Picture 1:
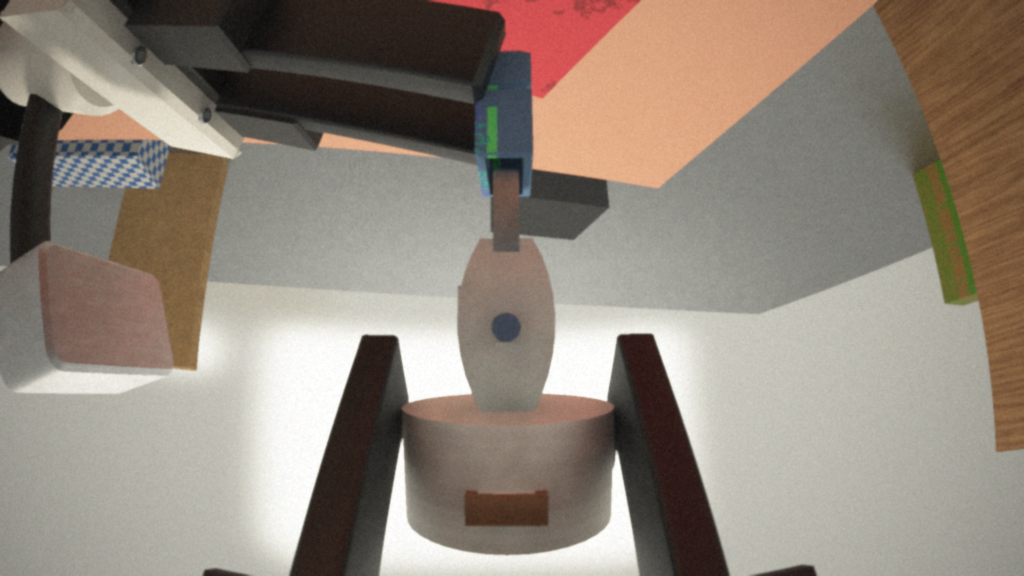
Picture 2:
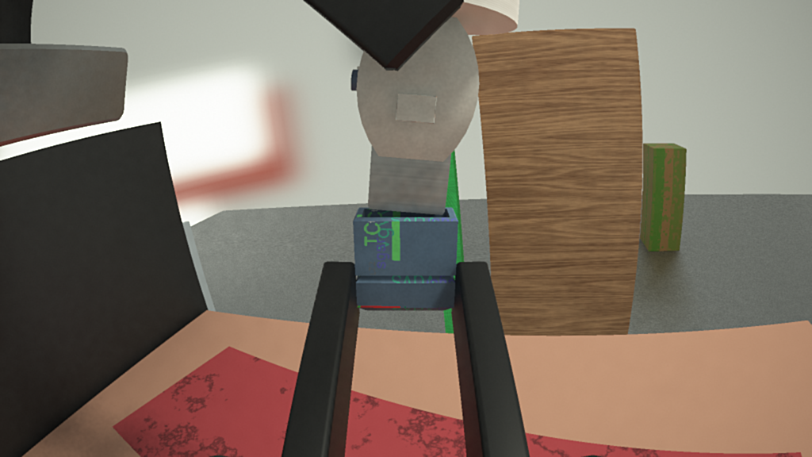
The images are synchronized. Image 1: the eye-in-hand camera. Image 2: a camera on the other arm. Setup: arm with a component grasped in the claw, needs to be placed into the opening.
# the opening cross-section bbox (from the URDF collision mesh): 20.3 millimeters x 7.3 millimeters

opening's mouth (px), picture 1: (505, 178)
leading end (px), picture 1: (506, 182)
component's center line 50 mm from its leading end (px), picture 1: (508, 432)
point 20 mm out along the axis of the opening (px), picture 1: (505, 275)
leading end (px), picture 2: (406, 209)
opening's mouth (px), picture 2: (405, 212)
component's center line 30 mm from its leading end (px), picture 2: (417, 80)
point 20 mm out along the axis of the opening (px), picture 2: (405, 128)
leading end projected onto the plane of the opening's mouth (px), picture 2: (406, 212)
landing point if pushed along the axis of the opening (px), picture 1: (506, 178)
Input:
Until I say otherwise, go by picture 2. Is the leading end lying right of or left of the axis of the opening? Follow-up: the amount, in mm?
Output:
0 mm
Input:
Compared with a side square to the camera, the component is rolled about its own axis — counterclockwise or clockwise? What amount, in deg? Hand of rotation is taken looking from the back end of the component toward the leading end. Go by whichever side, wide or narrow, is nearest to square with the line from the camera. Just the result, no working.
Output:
counterclockwise, 1°
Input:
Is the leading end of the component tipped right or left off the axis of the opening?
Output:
left
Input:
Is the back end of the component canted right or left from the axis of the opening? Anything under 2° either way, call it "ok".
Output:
right
